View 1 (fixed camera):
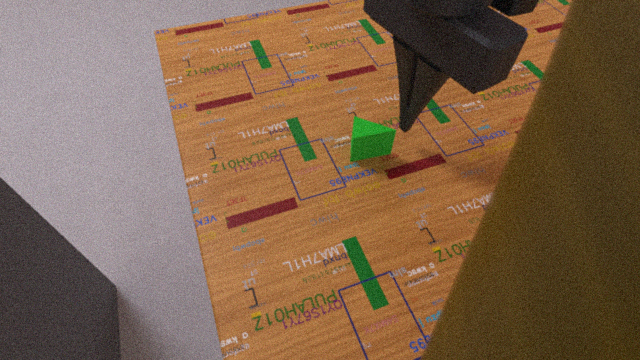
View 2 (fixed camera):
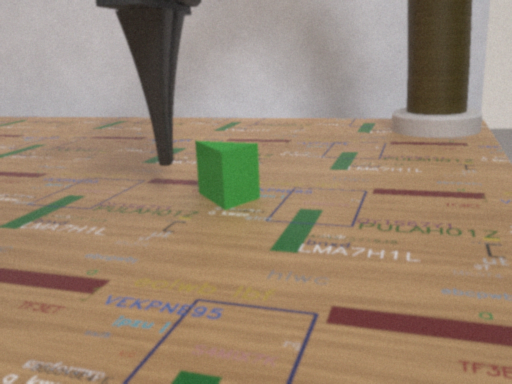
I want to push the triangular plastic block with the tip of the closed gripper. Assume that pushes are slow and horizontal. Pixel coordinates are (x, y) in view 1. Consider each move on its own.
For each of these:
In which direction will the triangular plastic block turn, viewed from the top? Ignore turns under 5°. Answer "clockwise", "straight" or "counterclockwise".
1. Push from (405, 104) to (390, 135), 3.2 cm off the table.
clockwise
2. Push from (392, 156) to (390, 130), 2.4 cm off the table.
counterclockwise
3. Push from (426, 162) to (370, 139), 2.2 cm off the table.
counterclockwise
